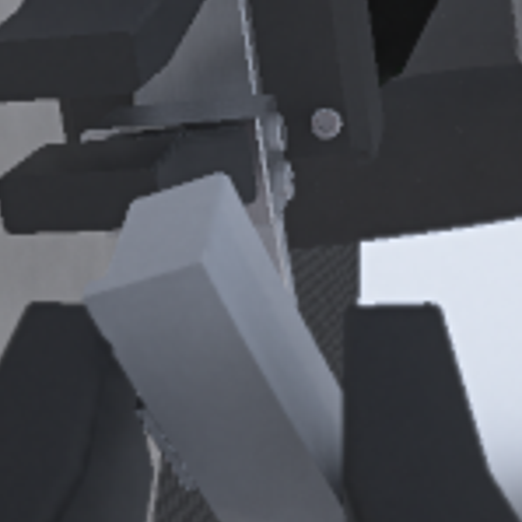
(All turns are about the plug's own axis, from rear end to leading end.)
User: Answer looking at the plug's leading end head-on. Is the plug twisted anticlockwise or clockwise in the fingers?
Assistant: Clockwise
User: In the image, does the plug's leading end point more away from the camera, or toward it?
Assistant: Away
